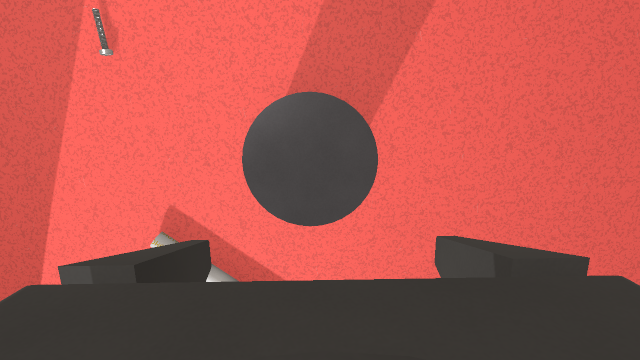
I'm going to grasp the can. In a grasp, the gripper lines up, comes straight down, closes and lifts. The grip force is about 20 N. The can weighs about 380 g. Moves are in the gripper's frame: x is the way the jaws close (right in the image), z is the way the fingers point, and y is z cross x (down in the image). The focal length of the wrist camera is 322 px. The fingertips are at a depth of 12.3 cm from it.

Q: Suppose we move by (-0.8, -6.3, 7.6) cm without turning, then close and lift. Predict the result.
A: It slips out as the fingers close.

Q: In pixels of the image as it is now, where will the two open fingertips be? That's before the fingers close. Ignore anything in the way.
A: (230, 93) and (381, 90)

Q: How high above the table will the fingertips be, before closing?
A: 9.3 cm
